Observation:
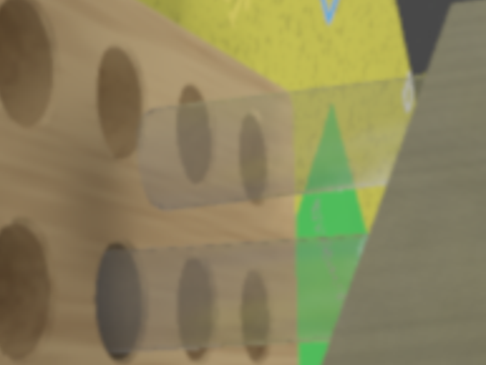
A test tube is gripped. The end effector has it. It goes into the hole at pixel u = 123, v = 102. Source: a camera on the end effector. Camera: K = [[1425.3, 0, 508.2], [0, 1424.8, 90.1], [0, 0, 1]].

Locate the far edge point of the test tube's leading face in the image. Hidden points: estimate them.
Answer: (164, 158)
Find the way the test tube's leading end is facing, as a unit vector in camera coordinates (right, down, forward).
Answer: [-0.99, 0.12, 0.03]
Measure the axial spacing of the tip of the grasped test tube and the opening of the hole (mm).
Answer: 5.7 mm
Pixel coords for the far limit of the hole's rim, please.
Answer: (146, 101)
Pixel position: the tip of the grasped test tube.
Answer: (151, 160)
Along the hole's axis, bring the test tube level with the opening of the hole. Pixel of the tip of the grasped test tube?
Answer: (101, 164)
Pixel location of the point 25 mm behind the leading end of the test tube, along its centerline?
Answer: (379, 132)
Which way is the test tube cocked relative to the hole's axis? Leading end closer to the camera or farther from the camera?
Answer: Closer
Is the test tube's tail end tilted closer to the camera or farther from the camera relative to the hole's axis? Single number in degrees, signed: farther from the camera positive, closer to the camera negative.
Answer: 7
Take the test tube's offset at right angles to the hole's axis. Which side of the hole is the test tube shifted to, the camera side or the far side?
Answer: The camera side, 7.1 mm.
